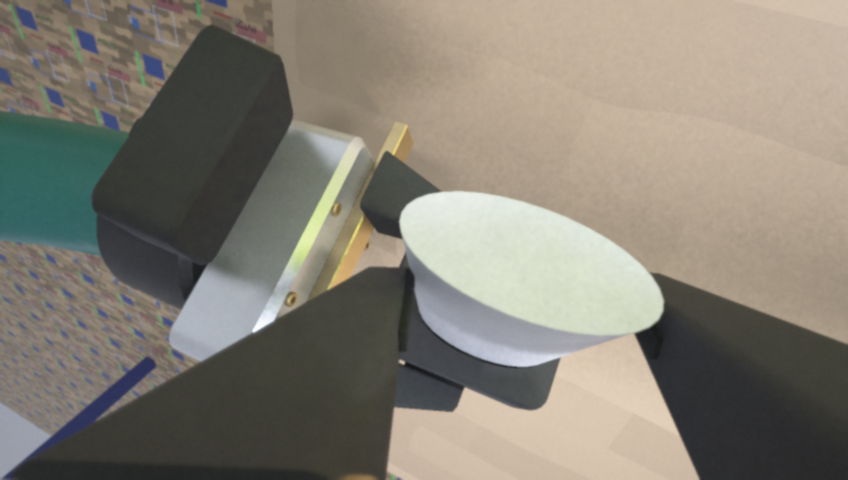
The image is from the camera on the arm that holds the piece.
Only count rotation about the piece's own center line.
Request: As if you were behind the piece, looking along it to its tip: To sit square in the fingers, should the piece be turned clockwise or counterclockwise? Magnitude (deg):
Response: counterclockwise, 21°

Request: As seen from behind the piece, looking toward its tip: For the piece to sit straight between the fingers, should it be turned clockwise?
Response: no

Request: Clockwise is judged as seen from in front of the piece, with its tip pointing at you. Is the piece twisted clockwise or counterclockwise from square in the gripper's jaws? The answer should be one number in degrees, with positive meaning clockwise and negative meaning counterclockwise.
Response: -21

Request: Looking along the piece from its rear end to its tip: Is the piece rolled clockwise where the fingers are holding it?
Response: yes
